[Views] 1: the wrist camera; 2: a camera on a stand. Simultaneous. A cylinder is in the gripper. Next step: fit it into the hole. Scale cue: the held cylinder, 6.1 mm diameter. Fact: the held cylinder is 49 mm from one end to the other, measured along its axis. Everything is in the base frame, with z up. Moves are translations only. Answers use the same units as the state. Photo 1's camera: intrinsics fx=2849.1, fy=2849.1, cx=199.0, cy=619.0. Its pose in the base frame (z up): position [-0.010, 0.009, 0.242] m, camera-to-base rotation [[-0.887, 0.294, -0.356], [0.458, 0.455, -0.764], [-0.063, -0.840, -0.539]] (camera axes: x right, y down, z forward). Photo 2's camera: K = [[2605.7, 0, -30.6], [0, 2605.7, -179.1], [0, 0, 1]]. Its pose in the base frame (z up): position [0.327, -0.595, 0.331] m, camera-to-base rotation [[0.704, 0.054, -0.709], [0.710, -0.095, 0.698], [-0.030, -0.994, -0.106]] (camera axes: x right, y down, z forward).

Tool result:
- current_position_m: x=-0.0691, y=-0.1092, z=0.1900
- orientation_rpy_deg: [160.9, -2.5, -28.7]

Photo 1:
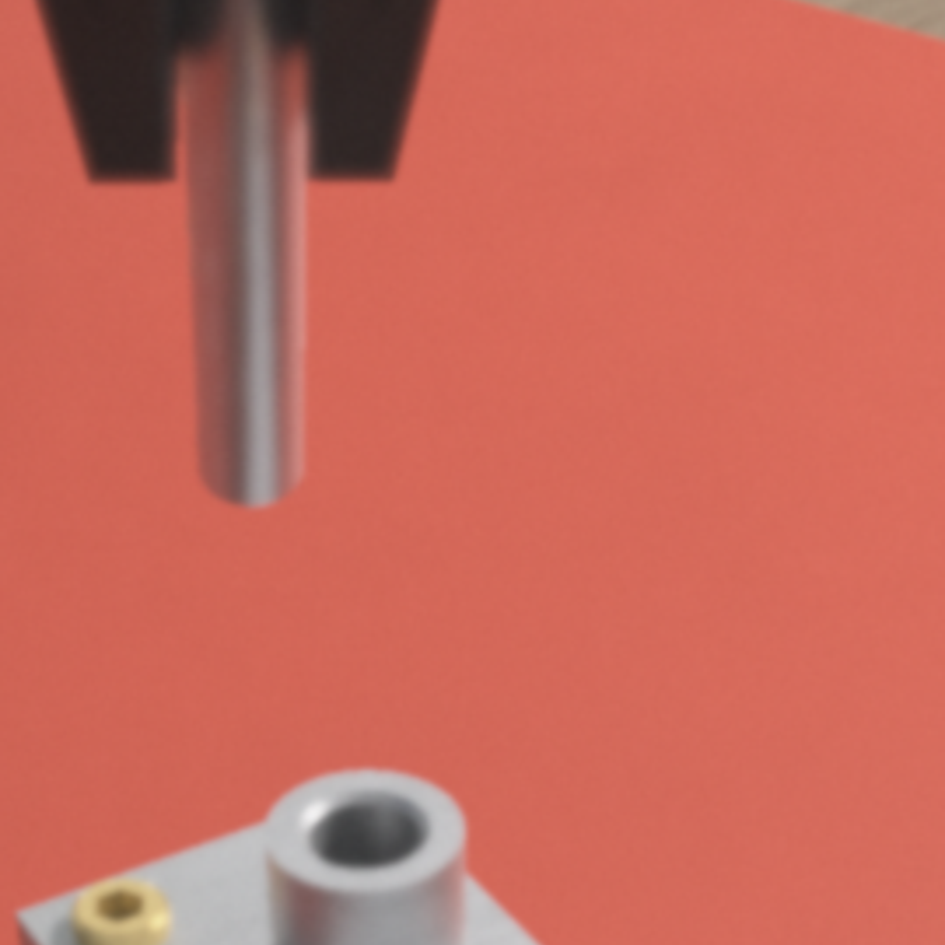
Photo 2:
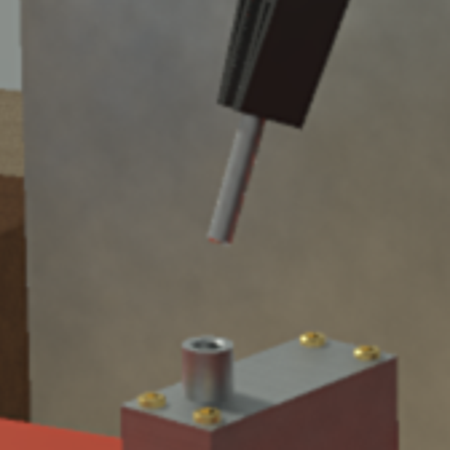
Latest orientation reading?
[160.9, -2.5, -28.7]
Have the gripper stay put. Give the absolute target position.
x=-0.0691, y=-0.1092, z=0.1900
